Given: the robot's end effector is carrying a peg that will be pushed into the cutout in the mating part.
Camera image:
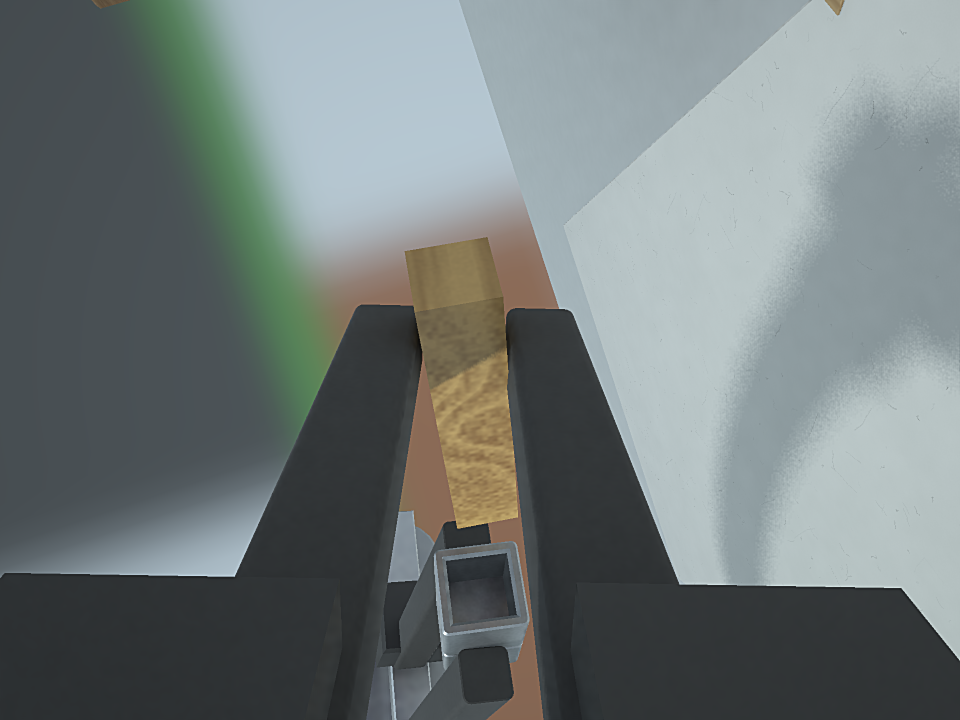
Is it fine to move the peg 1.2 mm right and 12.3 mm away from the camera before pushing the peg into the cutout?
No. That move goes the wrong way. Swing the peg's rear end 6 degrees right and 6 degrees towards the camera, pivoting on its leading end. Move the peg 1.2 mm right and 12.3 mm towards the camera. Then slide it straight in.
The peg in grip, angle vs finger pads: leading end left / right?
right
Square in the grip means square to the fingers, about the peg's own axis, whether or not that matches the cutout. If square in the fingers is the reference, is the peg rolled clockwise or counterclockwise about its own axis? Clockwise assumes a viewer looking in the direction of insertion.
counterclockwise
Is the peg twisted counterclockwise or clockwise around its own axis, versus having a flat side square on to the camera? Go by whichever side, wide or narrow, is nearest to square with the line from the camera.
counterclockwise
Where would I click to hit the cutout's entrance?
(480, 586)
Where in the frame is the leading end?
(482, 496)
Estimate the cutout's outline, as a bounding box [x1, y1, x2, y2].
[445, 551, 517, 622]
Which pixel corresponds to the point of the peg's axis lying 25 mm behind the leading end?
(472, 419)
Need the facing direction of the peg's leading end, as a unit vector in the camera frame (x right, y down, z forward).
[0.07, 0.62, 0.78]
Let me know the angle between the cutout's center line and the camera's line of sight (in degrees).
17
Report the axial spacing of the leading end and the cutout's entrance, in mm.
14.4
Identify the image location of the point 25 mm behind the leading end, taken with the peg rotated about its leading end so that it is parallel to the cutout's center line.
(487, 433)
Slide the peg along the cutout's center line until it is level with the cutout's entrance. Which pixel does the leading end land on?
(480, 524)
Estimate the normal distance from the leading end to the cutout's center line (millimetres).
12.3
